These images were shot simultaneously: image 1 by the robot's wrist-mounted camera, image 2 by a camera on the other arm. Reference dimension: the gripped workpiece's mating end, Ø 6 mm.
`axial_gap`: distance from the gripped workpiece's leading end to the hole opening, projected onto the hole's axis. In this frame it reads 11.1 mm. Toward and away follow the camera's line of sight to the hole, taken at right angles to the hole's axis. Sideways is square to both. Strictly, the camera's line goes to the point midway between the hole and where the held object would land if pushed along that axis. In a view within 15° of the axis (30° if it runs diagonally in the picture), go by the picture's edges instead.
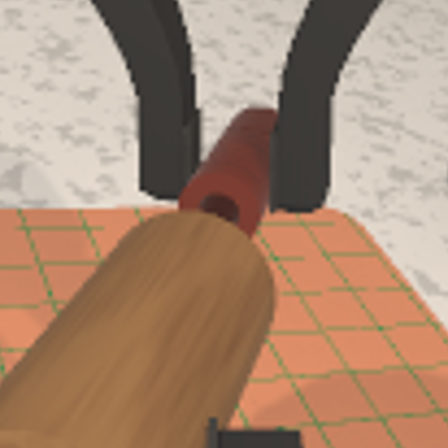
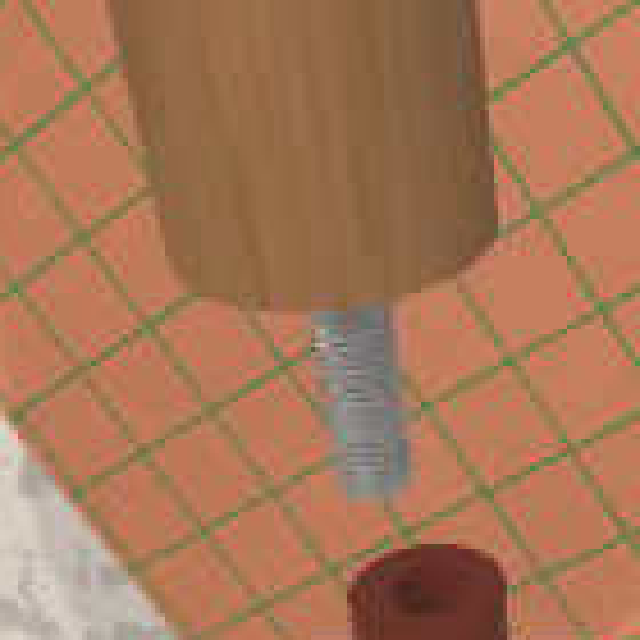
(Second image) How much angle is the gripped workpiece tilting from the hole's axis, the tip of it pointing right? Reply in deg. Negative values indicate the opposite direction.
2.4

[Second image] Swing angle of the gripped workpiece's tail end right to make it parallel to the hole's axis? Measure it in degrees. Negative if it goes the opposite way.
2.4

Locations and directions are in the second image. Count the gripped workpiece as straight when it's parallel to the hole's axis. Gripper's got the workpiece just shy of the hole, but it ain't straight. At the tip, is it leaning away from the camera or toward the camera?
Away

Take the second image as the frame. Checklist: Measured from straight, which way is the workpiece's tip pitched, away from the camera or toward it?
The tip is pitched 5.1° away from the camera.
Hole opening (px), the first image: (218, 213)
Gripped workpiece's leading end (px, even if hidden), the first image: (222, 240)
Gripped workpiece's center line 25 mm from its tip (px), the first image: (183, 304)
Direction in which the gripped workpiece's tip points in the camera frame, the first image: [0.18, -0.25, 0.95]
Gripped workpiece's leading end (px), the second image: (377, 479)
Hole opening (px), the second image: (427, 588)
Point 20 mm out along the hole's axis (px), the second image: (409, 375)
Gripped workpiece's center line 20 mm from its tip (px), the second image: (340, 251)
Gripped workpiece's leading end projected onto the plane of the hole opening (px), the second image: (389, 593)
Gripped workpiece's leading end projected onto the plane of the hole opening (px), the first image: (238, 211)
